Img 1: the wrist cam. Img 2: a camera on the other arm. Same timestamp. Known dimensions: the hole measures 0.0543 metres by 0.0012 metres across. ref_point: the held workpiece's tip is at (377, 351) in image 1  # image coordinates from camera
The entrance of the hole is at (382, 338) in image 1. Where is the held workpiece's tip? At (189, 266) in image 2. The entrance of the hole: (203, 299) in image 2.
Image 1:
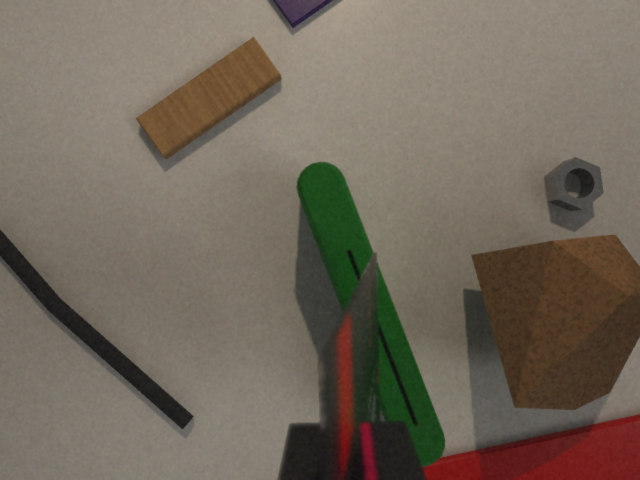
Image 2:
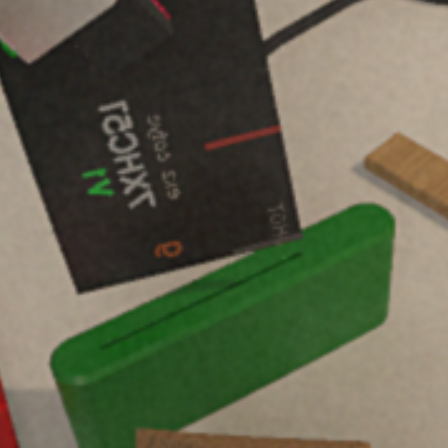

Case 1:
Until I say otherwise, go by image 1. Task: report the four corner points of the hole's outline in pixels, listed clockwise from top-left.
(347, 254), (351, 253), (417, 421), (413, 423)

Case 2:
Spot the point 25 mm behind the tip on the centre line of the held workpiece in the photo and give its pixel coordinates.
(371, 387)

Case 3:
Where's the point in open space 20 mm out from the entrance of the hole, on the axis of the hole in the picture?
(393, 352)

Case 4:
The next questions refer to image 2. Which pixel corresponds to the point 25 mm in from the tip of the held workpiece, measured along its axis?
(164, 178)

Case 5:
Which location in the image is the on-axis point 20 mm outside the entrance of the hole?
(196, 241)

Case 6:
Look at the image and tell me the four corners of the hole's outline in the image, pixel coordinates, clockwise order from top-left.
(103, 344), (295, 253), (298, 256), (105, 347)

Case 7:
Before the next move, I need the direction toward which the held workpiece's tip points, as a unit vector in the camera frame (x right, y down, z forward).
[0.18, 0.82, 0.54]

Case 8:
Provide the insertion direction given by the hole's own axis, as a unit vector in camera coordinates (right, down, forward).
[0.04, 0.74, 0.67]

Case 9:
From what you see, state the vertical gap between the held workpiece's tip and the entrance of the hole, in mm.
9.1

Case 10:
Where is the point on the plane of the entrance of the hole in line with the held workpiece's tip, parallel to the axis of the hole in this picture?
(193, 292)

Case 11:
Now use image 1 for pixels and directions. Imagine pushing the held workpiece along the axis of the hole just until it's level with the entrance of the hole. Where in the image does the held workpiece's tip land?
(373, 345)

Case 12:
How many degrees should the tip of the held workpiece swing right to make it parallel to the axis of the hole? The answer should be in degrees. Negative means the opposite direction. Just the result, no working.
-10.2

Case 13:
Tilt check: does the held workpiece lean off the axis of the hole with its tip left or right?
right

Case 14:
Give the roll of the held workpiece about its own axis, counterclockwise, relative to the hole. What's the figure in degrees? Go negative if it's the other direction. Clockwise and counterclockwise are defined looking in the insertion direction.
-19.9

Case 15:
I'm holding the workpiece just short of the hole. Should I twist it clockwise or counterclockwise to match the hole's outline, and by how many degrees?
Counterclockwise, 19.9 degrees.

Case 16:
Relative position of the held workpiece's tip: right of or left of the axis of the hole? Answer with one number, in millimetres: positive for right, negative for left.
-2.6

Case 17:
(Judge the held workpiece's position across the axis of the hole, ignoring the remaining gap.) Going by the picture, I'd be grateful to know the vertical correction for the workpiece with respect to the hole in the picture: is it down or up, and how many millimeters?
Up, 2.1 mm

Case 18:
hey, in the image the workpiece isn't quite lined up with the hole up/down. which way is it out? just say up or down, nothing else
down

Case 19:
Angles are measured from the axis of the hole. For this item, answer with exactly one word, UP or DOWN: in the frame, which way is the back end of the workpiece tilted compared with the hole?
DOWN

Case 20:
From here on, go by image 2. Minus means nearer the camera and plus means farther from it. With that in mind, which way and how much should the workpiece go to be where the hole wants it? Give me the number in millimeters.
-2.6 mm

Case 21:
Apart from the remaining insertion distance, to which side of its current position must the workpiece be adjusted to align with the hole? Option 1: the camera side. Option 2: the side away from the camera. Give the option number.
1

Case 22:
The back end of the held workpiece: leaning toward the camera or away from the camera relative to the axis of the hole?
away

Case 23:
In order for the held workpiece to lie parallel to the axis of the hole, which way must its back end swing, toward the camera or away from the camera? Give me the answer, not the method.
toward
